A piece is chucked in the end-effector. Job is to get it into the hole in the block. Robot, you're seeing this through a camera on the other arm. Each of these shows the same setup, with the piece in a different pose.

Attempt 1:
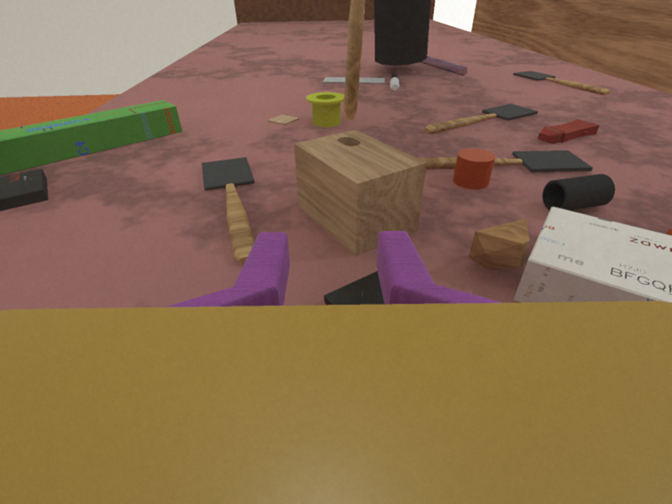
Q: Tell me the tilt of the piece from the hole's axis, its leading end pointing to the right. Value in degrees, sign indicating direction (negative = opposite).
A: -4
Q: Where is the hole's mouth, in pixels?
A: x=348, y=141

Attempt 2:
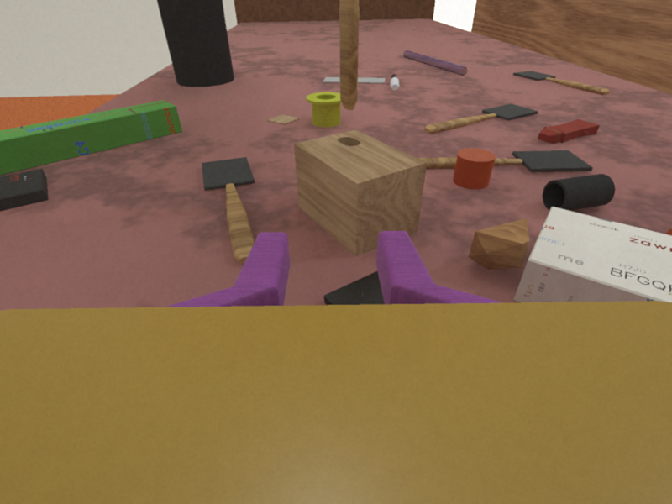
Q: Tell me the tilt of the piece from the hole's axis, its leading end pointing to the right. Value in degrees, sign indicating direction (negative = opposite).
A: 0
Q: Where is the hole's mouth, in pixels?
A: x=348, y=141

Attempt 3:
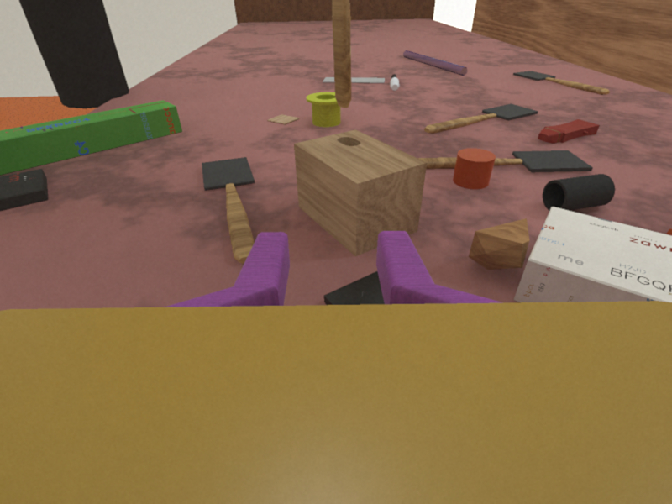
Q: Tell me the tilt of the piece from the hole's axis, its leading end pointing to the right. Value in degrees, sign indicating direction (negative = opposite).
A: 1
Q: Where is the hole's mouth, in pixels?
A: x=348, y=141

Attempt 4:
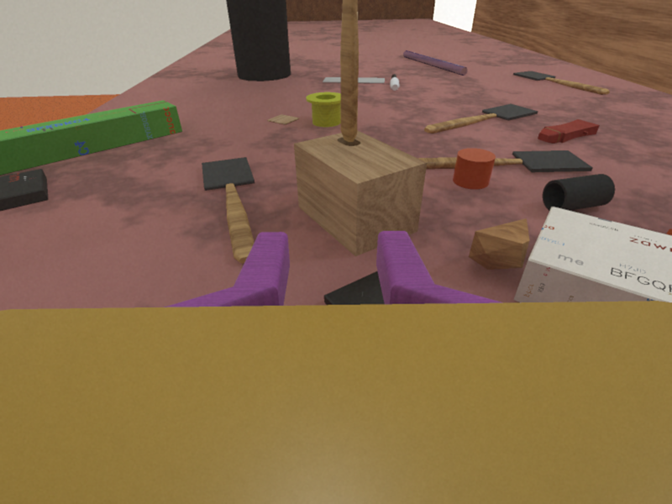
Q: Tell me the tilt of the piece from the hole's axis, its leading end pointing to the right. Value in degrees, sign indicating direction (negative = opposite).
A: 0
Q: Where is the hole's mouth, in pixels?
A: x=348, y=141

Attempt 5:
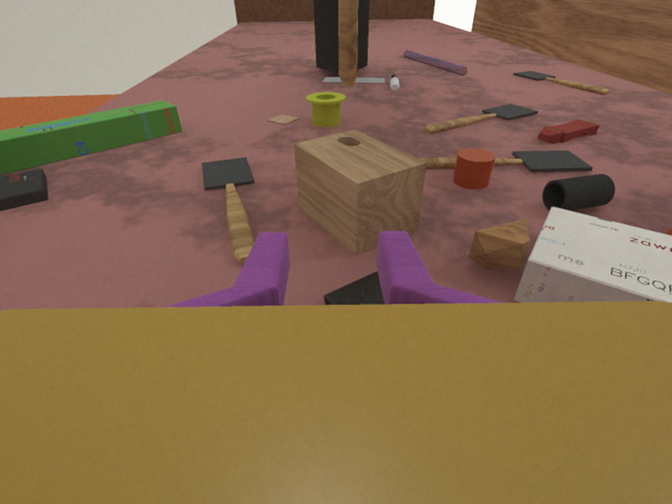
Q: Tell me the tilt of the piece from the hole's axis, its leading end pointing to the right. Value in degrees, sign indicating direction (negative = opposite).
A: 0
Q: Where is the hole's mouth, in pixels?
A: x=348, y=141

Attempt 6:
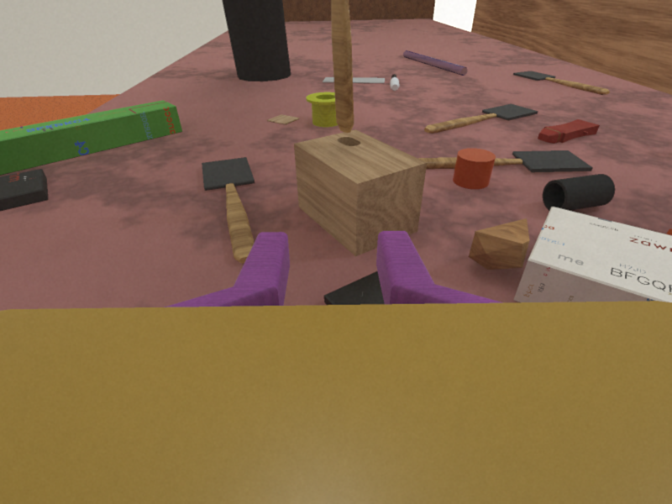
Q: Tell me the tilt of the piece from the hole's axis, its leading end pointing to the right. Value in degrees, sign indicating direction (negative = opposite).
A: 3
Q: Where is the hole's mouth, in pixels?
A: x=348, y=141

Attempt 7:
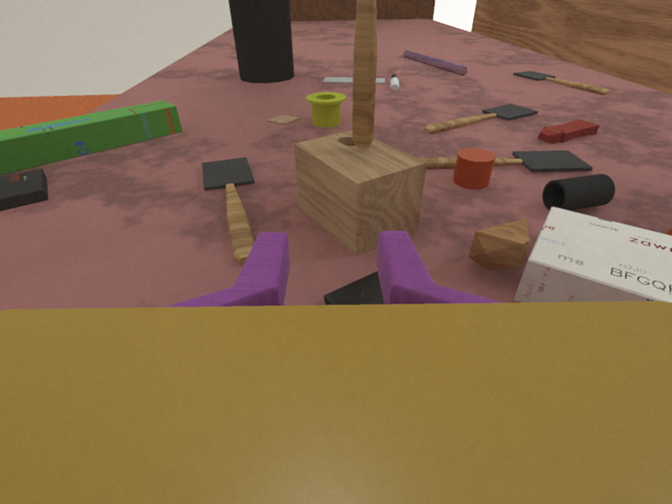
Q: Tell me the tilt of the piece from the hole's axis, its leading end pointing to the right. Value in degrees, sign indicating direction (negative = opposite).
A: 0
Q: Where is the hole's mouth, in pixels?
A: x=348, y=141

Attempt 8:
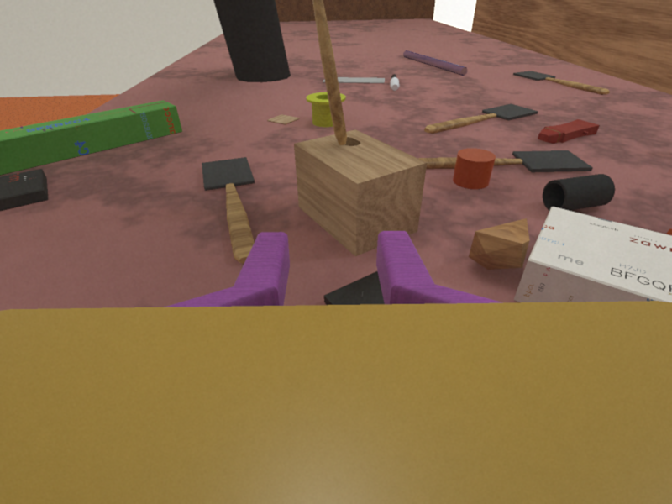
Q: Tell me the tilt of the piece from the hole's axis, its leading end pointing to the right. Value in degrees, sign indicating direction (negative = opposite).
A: 10
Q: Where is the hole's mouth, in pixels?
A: x=348, y=141
